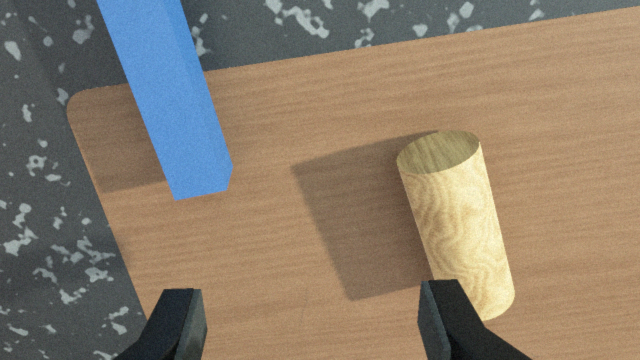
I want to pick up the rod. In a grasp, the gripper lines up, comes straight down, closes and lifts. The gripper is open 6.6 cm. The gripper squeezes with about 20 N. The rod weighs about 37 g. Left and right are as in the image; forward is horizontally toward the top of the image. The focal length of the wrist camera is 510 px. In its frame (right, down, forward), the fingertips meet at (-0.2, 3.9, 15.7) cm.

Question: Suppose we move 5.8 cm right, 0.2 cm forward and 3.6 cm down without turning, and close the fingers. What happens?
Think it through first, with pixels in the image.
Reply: Open fingertips: (376, 235) and (552, 229)
Their height above the table: 3.7 cm
Way in: clear.
Between the pads: nothing. They close 0.5 cm short of it.
Answer: The fingers miss it, and close on air.
